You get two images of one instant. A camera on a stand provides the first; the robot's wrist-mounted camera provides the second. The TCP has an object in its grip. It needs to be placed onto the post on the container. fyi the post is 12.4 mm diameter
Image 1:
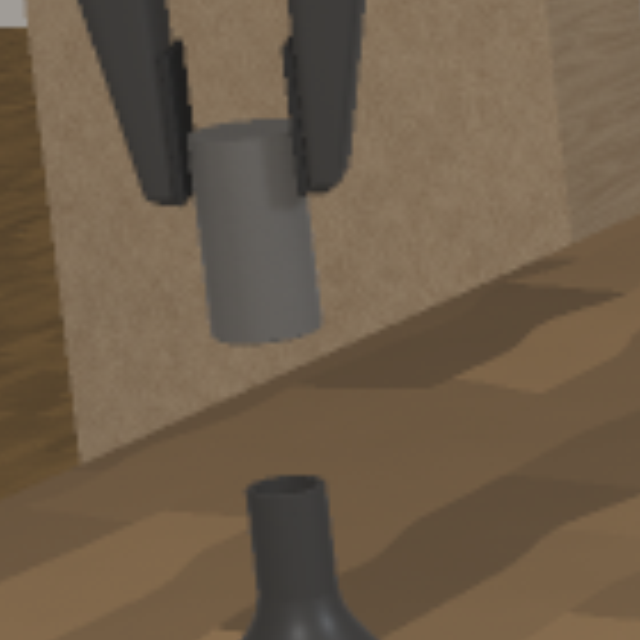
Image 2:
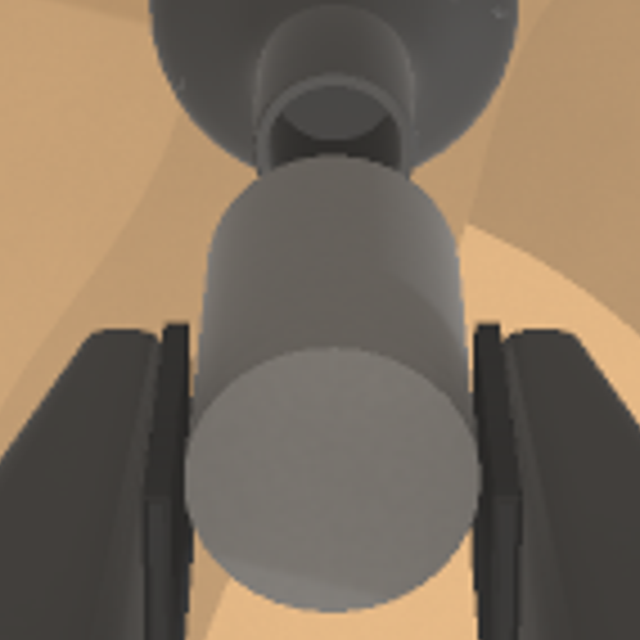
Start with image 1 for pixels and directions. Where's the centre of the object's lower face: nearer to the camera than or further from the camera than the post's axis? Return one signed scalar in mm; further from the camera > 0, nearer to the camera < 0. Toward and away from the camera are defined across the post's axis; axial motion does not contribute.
0
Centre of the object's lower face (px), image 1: [266, 331]
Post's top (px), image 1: [285, 485]
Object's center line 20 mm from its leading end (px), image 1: [251, 202]
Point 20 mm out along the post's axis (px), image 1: [270, 357]
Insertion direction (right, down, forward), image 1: [0.12, 0.99, 0.09]
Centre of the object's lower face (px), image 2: [333, 272]
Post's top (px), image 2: [334, 149]
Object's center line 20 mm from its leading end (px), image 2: [332, 399]
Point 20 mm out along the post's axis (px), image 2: [334, 251]
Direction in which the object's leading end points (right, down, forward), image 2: [0.00, -0.38, 0.93]
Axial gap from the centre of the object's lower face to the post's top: 24 mm
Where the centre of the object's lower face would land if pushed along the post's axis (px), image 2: [333, 147]
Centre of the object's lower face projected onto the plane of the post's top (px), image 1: [284, 485]
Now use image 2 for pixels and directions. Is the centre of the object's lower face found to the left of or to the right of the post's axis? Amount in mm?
0 mm
